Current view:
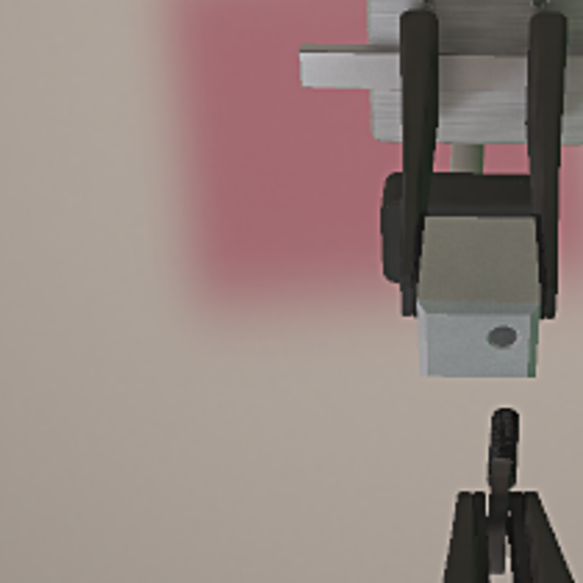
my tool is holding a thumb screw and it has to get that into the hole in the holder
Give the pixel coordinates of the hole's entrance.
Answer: (503,338)

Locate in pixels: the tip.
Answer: (505,416)

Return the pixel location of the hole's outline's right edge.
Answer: (517,337)

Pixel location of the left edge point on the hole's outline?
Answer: (489,338)

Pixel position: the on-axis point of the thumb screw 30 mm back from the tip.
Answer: (496,554)

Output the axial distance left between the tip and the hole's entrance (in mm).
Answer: 21 mm

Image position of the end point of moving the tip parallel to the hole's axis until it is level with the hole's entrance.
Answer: (504,337)

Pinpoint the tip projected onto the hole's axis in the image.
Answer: (504,416)

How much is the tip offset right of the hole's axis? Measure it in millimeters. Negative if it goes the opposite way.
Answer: 0
